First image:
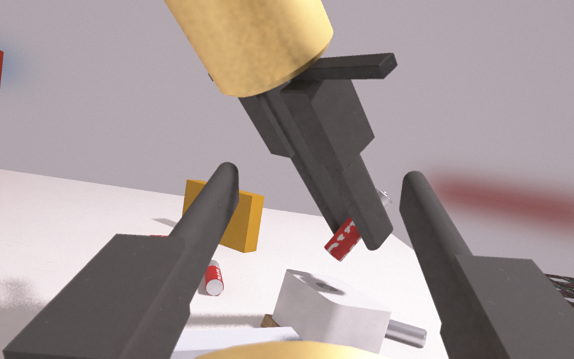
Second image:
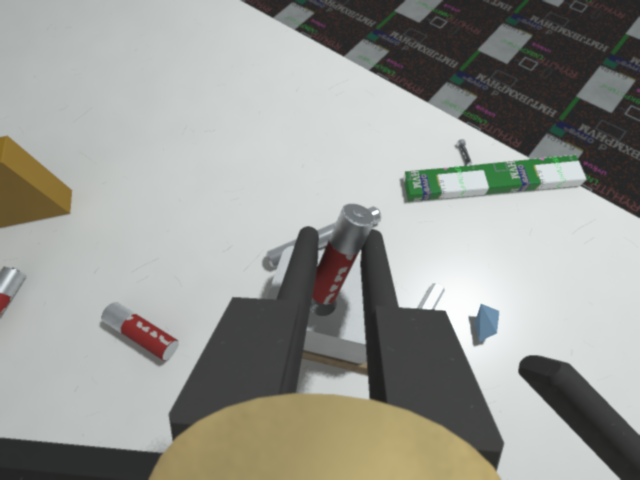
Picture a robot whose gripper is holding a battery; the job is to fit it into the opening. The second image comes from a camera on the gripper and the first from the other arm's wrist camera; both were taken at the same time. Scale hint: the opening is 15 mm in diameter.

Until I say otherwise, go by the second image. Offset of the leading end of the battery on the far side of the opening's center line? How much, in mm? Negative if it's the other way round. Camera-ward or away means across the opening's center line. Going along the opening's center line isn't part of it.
-4.3
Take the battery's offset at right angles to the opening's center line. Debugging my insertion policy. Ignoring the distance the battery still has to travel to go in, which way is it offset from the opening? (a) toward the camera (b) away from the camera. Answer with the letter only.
a
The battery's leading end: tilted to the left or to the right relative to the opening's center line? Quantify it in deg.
Left, 18 degrees
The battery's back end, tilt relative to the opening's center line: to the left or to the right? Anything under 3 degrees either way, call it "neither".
Right
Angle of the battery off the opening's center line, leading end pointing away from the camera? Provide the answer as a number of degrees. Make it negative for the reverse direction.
-15
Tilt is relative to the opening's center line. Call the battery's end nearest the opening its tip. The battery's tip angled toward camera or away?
toward
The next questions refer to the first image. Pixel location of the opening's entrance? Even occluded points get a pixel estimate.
(326, 286)
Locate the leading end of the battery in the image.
(332, 254)
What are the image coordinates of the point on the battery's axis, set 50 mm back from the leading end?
(383, 194)
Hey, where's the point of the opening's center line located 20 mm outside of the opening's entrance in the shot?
(335, 256)
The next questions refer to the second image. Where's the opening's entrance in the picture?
(322, 303)
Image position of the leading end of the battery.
(322, 292)
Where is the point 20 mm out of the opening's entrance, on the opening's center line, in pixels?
(322, 285)
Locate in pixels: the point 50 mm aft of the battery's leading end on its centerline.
(358, 213)
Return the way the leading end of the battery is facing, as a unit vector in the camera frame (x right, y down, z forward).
[-0.27, 0.72, 0.63]
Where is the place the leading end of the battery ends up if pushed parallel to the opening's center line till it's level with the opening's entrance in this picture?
(322, 310)
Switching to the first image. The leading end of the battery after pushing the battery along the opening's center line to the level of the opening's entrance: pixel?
(322, 286)
